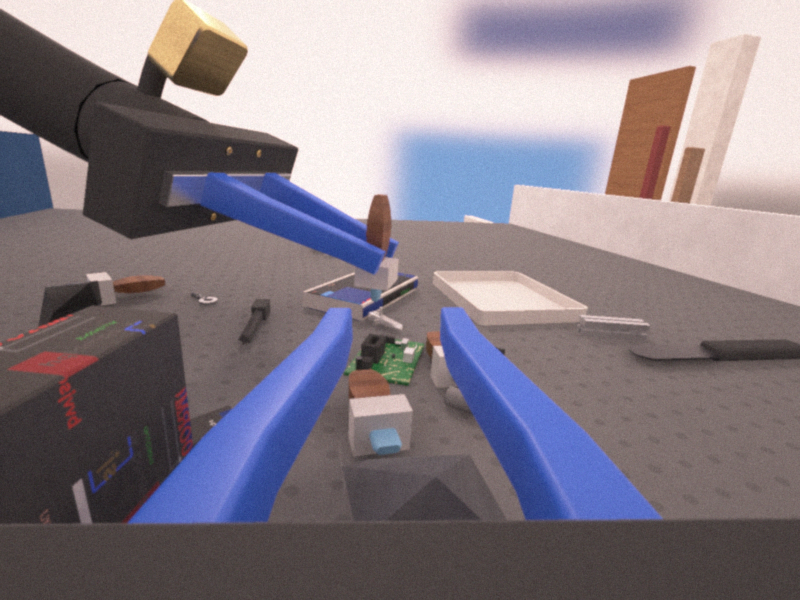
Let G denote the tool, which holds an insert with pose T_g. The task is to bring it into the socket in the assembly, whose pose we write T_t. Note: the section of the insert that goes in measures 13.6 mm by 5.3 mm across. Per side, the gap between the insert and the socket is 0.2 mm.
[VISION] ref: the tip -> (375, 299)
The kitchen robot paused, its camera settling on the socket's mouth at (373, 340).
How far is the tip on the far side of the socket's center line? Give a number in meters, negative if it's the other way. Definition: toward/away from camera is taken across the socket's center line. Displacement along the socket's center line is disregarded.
0.0000
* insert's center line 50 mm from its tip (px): (379, 226)
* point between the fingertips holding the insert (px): (387, 257)
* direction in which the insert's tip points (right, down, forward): [-0.06, 0.95, 0.31]
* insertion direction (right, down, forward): [-0.06, 0.95, 0.31]
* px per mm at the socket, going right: 1.4
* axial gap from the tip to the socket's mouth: 0.0311 m
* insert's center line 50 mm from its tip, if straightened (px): (379, 226)
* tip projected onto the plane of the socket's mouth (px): (373, 340)
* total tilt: 0°
